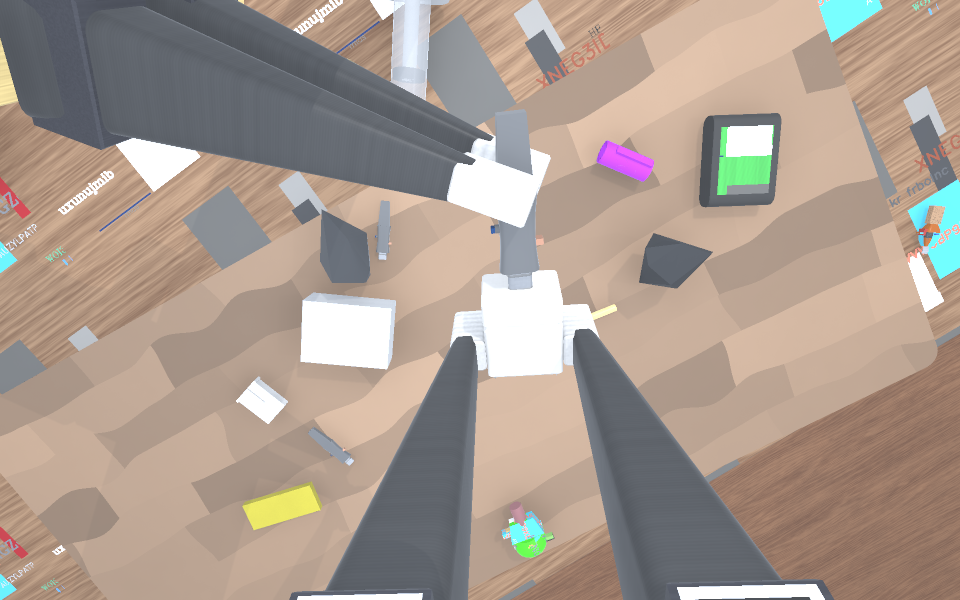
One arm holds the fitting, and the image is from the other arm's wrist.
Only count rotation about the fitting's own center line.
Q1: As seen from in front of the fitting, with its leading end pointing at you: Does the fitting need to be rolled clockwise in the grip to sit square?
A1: No

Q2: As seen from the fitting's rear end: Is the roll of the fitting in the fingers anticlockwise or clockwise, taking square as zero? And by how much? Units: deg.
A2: 20° anticlockwise

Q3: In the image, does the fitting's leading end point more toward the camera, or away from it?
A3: Away
